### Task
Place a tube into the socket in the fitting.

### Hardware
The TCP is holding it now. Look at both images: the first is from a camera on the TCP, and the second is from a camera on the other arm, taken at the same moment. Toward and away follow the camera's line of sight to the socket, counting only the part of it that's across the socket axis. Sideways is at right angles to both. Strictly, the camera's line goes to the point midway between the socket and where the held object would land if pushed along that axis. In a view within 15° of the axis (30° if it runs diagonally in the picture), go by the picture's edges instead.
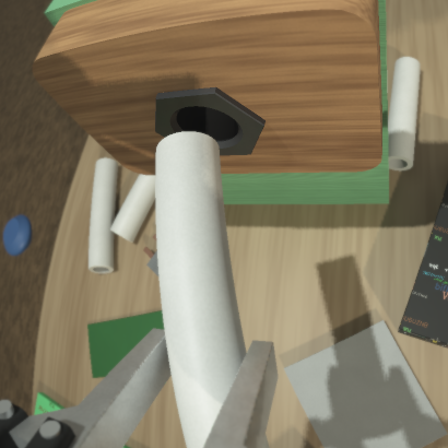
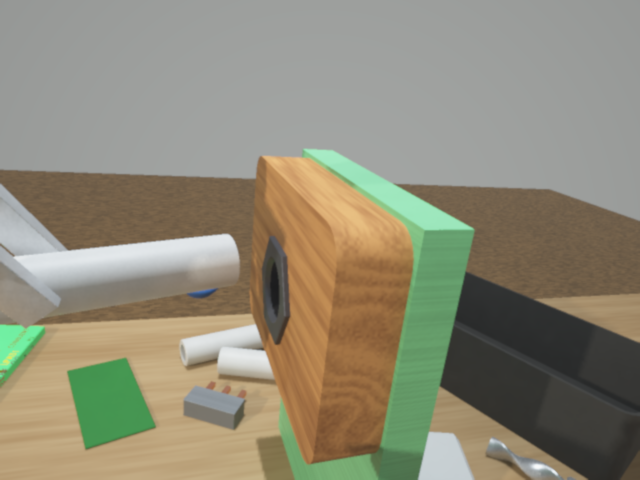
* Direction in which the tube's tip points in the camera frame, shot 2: [0.83, -0.11, 0.54]
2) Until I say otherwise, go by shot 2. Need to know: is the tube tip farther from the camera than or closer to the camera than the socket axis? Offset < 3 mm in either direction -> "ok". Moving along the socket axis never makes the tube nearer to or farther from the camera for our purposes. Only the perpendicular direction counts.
Closer
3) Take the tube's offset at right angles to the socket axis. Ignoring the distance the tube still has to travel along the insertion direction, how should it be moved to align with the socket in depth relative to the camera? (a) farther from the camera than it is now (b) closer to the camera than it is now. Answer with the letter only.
a
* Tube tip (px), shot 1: (187, 151)
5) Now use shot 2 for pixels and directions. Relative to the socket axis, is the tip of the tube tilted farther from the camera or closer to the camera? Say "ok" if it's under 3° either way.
Farther
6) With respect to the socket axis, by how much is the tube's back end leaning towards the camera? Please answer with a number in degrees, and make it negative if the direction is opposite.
14
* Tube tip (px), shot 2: (229, 259)
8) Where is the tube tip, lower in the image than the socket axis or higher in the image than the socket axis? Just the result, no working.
Higher
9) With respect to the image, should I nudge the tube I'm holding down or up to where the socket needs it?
down
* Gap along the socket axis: 19.5 mm
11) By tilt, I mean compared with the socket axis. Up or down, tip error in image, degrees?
Up 7°
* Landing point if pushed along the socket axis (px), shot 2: (277, 258)
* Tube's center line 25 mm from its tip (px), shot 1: (191, 224)
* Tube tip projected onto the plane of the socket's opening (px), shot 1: (201, 101)
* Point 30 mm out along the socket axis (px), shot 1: (189, 203)
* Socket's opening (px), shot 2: (271, 289)
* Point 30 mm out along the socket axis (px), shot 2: (200, 292)
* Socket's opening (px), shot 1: (206, 129)
